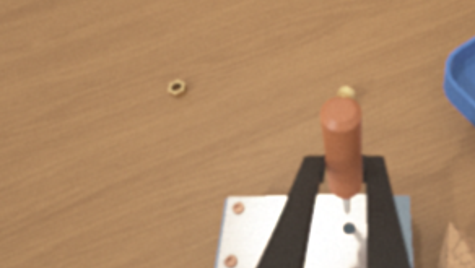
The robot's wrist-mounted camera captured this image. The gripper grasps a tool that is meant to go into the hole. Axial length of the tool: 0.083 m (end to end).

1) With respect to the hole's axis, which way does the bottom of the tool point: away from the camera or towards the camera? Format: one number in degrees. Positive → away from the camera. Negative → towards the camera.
1

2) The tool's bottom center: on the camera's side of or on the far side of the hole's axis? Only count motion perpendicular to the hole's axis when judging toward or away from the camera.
far side

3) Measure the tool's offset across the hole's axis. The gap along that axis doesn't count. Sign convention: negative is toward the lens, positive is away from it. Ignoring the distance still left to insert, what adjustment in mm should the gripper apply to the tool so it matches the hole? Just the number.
-3

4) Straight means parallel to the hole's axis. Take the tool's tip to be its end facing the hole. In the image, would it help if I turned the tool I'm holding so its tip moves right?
Yes

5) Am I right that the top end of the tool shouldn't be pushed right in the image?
Yes
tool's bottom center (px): [347, 215]
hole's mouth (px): [348, 228]
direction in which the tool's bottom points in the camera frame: [0.00, 0.54, 0.84]
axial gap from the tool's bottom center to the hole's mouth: 7 mm
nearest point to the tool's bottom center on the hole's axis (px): [347, 222]
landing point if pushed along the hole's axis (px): [348, 221]
